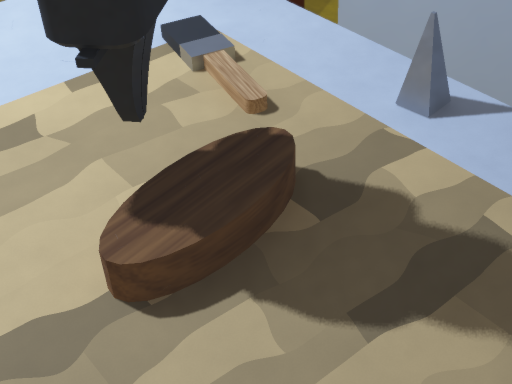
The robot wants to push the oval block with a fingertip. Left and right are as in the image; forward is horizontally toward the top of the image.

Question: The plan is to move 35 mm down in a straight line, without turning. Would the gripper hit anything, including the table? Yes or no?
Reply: No
